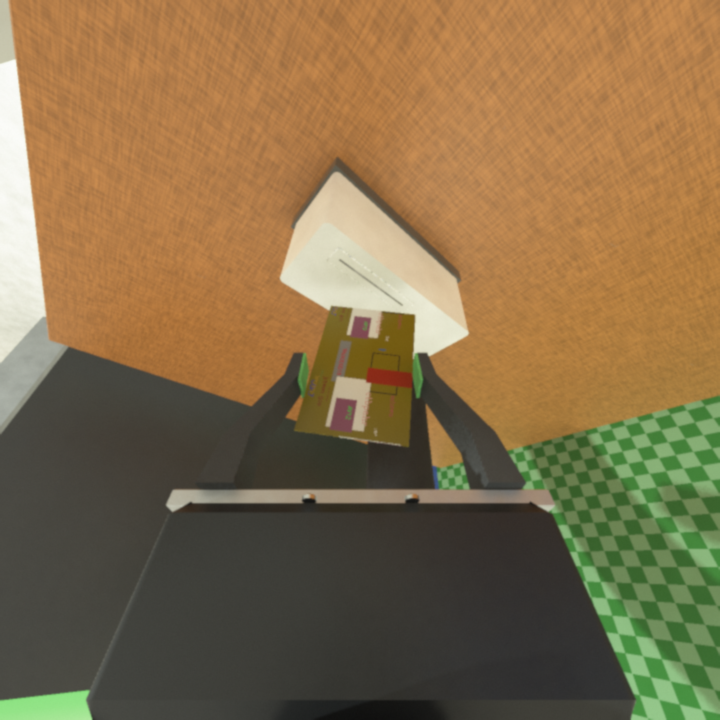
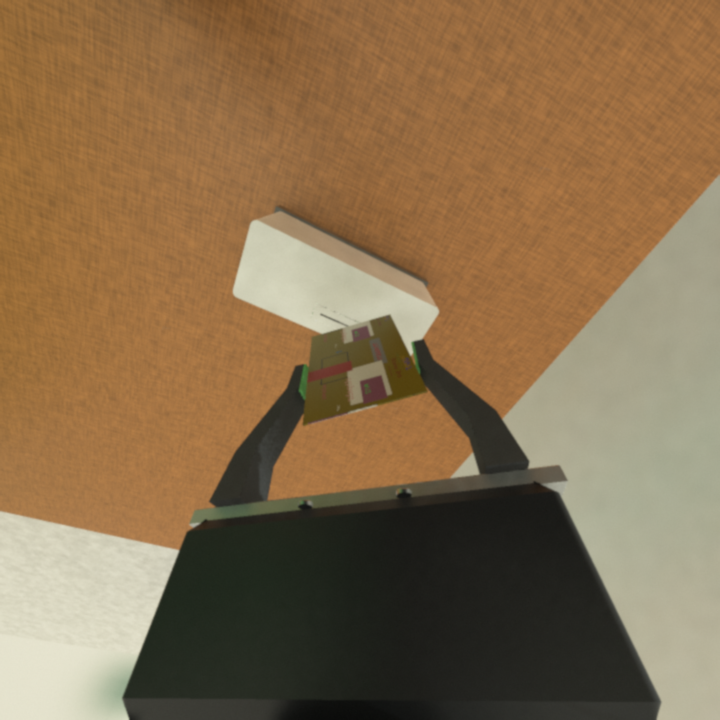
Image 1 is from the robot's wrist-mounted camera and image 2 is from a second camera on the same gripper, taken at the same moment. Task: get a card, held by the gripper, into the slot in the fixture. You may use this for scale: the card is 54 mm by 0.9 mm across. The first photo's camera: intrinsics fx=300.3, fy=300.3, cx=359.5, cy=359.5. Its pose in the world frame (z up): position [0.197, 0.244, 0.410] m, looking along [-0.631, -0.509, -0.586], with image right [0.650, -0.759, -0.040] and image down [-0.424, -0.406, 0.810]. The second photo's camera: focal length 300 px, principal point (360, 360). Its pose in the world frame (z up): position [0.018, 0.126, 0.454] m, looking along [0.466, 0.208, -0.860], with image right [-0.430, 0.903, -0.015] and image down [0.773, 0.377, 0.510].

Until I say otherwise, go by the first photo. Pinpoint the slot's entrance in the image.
(373, 284)
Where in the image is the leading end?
(372, 310)
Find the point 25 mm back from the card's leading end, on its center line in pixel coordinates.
(367, 339)
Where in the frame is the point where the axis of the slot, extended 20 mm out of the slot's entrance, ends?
(372, 306)
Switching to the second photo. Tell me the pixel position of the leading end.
(350, 326)
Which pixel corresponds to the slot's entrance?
(355, 329)
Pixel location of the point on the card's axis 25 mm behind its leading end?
(353, 343)
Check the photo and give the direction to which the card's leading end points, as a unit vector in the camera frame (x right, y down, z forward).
[-0.09, -0.50, 0.86]
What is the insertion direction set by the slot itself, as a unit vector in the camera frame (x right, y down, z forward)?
[0.01, -0.51, 0.86]
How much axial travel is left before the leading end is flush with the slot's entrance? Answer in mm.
13.8 mm
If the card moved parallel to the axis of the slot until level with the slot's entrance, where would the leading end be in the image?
(351, 317)
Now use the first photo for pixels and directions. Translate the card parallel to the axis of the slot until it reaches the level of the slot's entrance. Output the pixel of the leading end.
(373, 295)
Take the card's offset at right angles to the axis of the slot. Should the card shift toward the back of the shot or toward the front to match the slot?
Toward the front
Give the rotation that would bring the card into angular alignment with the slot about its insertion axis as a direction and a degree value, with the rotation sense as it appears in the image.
clockwise 40.6 deg
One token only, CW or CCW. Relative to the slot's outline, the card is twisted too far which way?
CCW
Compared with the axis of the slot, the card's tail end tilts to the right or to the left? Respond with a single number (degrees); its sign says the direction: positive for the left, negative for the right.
+6.1
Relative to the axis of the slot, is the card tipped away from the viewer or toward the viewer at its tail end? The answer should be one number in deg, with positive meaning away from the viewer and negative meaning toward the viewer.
-1.1
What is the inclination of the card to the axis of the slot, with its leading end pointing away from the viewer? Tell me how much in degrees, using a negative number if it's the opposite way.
+1.1
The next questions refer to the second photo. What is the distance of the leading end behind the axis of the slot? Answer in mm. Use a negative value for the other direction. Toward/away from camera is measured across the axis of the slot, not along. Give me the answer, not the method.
-8.7
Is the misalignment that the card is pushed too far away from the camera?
No
